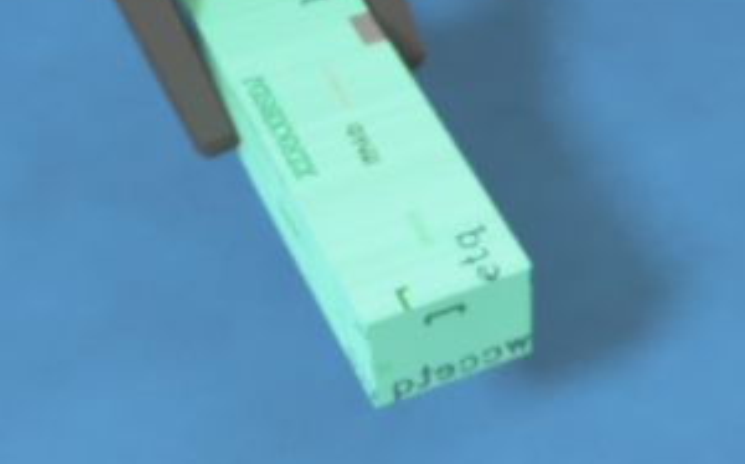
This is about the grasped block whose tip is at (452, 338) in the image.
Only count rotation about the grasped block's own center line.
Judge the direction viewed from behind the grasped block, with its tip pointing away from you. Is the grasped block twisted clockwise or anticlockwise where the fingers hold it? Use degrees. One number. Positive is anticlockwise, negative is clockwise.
5
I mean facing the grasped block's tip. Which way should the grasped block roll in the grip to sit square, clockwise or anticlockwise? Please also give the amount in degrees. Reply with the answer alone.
Anticlockwise, 5°
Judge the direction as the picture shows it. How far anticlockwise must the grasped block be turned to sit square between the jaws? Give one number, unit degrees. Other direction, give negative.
5
